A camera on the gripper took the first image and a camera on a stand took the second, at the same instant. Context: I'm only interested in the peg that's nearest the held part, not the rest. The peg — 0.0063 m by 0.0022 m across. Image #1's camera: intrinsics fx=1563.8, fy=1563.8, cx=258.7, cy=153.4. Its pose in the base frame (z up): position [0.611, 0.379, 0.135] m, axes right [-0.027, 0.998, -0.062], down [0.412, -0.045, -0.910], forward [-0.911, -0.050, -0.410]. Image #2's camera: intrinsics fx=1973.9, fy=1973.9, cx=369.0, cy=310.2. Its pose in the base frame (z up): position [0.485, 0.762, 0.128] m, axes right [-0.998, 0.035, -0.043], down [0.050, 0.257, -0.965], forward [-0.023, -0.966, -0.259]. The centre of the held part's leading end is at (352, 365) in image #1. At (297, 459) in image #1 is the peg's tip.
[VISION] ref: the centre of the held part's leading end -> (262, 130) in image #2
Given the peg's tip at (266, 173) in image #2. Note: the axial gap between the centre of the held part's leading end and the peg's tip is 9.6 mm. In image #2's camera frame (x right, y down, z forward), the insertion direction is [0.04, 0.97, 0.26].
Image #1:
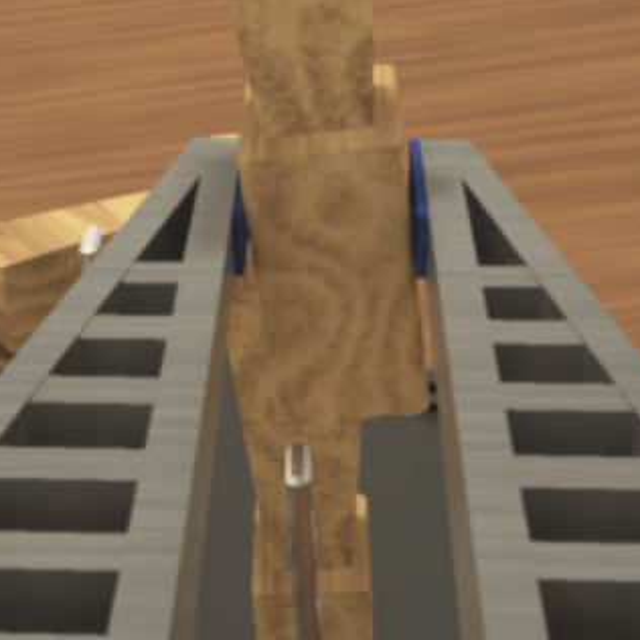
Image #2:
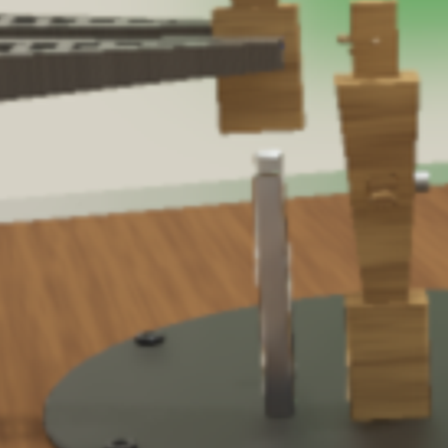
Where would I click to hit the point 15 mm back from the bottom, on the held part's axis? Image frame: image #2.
(258, 53)

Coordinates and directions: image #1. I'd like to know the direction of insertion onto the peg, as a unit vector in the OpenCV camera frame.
[0.06, 0.91, 0.41]

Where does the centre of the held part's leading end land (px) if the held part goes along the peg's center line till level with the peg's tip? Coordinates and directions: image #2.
(265, 178)

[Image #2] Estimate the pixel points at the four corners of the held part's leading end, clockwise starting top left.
(222, 129), (305, 125), (304, 131), (218, 135)

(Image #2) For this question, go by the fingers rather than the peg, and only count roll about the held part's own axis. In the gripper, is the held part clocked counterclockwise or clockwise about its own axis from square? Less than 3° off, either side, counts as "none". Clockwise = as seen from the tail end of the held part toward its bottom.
none

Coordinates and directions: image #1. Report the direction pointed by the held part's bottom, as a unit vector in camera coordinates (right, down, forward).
[0.13, 0.90, 0.41]

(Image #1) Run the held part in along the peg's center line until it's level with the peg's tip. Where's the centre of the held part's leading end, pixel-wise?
(356, 458)

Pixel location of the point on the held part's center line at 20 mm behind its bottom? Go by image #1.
(325, 155)

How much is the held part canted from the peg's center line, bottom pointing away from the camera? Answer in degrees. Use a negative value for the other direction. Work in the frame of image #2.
-4

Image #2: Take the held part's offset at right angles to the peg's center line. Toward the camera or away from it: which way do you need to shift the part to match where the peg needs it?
Away

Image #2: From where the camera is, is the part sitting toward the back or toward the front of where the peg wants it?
front
